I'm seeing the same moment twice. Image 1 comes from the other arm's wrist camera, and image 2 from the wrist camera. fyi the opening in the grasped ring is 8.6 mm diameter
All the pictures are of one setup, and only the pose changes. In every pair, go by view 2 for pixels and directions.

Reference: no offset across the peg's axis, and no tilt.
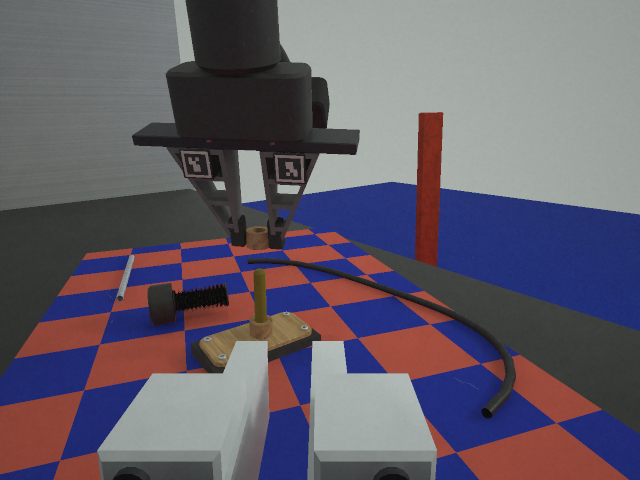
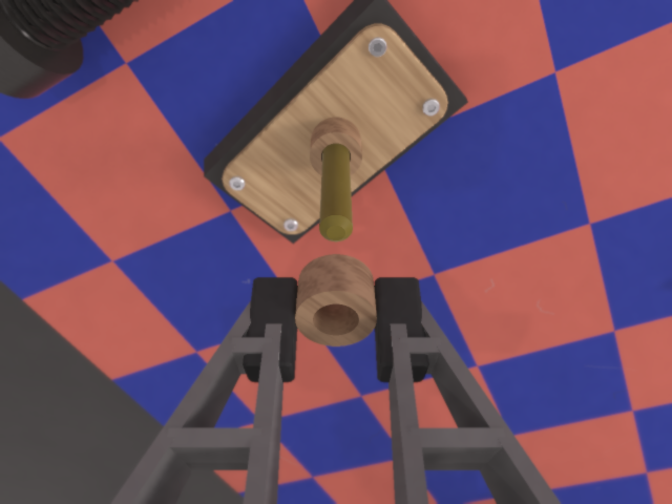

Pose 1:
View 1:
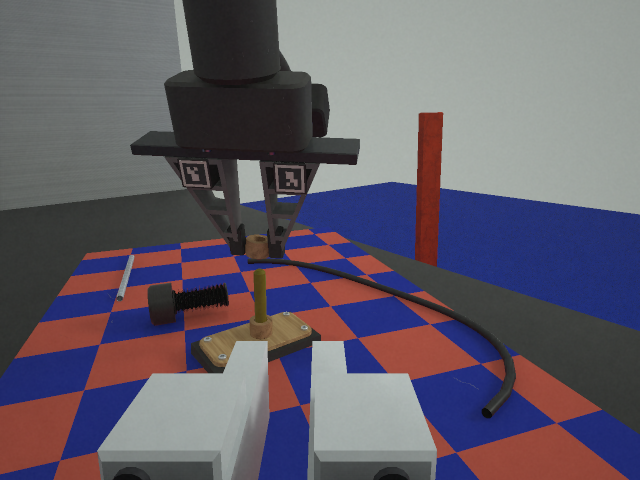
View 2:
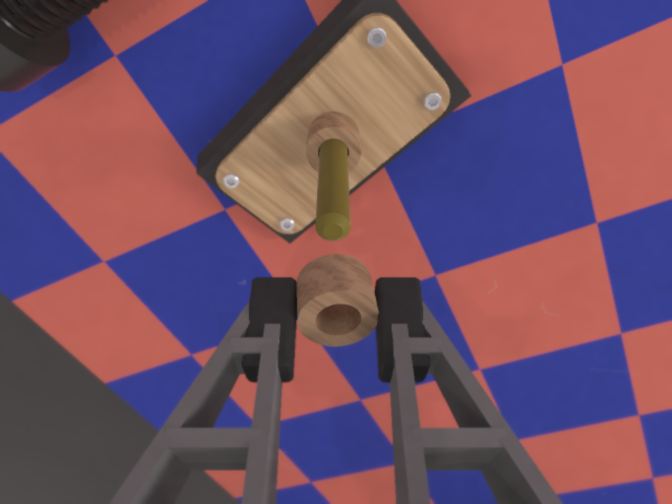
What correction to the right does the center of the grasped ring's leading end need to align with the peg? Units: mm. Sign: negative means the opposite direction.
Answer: -0.3
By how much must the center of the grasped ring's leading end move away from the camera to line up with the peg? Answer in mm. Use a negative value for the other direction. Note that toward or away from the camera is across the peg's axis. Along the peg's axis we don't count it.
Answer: -3.7

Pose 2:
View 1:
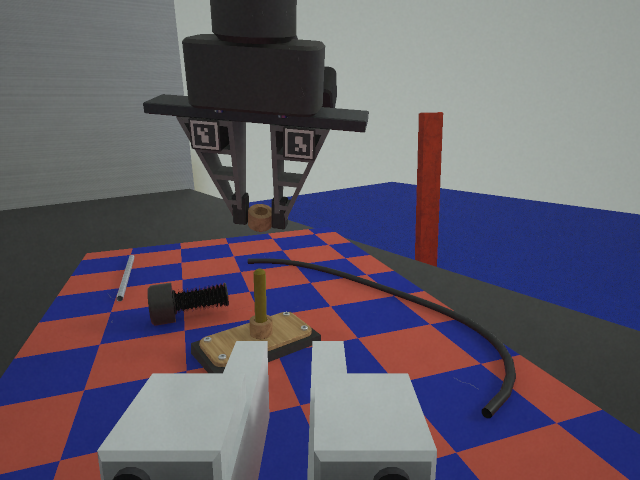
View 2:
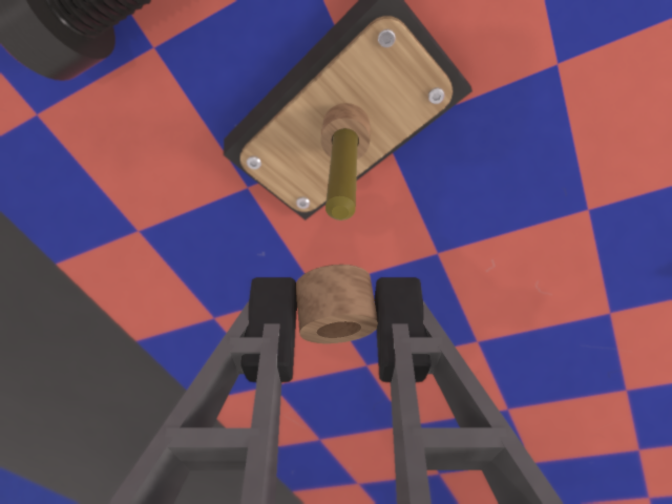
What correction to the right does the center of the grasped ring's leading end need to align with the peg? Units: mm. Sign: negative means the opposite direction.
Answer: 0.5
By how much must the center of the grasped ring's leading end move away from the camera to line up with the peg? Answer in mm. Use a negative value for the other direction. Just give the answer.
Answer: 4.7
